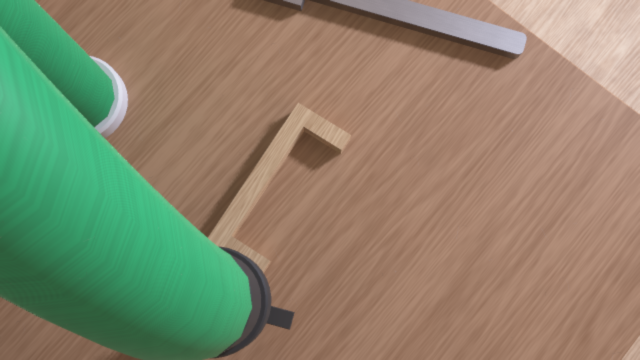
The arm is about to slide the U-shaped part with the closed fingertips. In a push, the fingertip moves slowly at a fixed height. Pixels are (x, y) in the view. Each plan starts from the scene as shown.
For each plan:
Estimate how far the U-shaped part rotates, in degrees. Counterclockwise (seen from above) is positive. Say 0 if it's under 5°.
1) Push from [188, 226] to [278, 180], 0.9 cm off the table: 17
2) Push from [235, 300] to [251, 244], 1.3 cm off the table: 0
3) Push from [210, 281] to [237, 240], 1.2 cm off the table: 0
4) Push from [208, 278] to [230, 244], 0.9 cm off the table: 0
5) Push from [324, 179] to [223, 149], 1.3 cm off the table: 36
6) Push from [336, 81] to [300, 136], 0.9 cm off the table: 0
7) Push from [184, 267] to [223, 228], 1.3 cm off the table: 0
